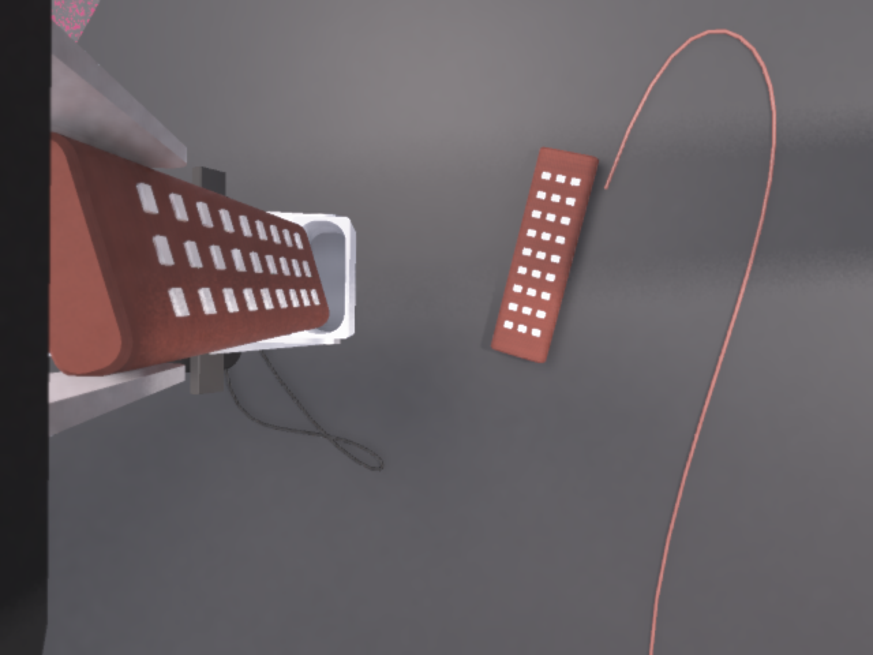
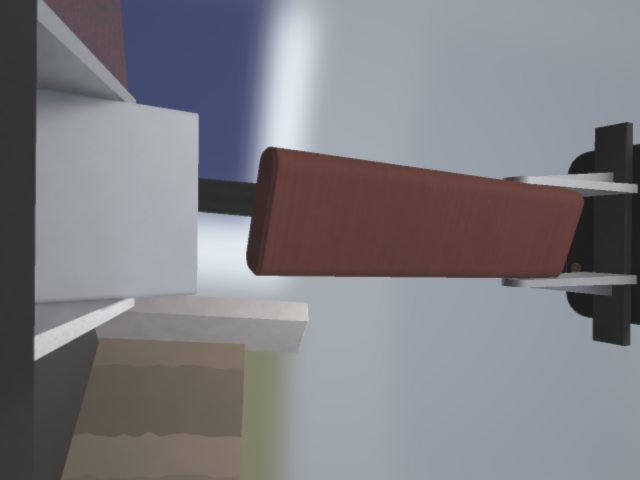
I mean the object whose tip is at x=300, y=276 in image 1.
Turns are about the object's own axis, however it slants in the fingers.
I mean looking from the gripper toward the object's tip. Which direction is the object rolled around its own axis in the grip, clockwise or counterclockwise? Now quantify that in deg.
Counterclockwise, 17°
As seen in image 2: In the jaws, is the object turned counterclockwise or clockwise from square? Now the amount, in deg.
Clockwise, 17°
